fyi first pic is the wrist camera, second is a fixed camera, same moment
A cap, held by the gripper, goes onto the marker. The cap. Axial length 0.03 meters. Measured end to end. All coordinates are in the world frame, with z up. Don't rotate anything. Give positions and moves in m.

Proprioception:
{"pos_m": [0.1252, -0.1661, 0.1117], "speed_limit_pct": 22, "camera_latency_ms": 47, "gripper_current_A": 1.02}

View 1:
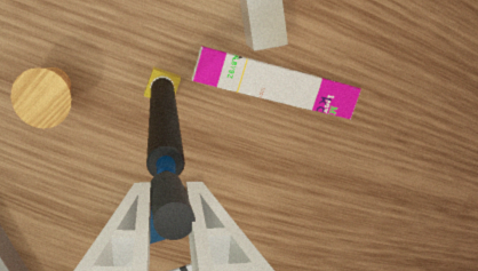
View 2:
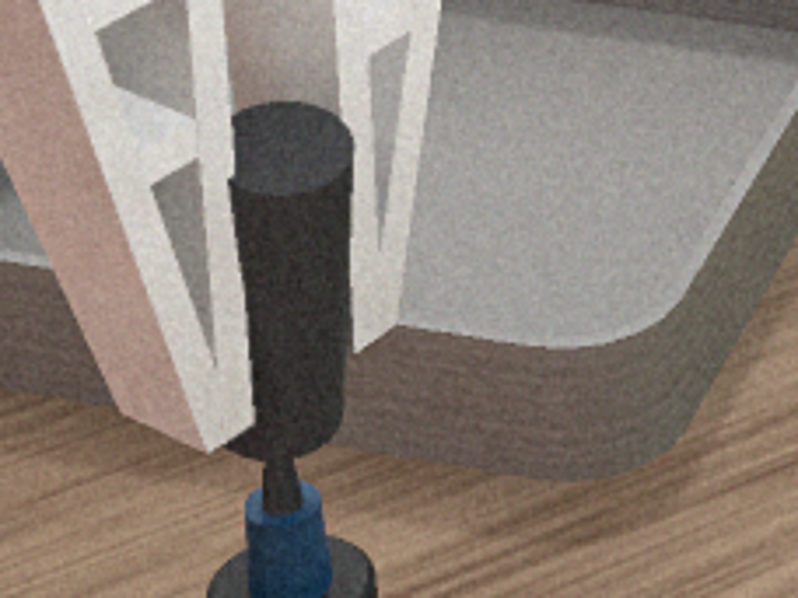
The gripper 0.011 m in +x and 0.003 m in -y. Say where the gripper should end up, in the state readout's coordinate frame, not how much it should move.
[0.1362, -0.1691, 0.1117]

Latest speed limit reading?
22%
